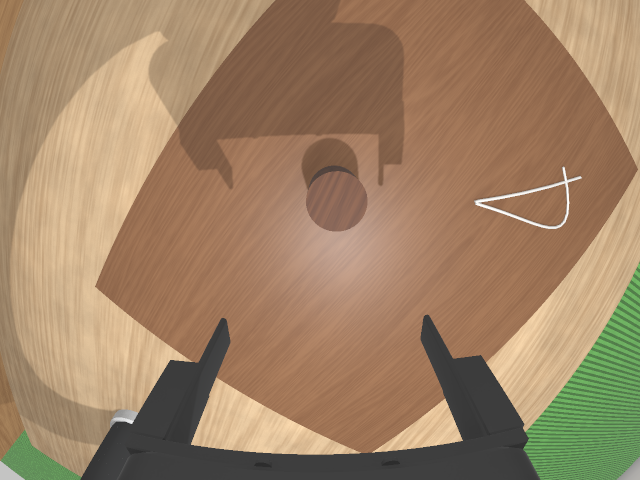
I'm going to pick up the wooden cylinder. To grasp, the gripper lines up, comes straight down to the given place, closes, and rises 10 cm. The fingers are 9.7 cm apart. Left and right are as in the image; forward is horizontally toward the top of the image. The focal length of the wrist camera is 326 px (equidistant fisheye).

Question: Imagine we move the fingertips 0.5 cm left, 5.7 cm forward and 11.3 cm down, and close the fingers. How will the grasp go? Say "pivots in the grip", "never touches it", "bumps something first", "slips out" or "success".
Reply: success

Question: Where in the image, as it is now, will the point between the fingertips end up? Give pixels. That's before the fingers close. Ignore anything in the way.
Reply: (317, 183)

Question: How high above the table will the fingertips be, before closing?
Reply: 3.5 cm
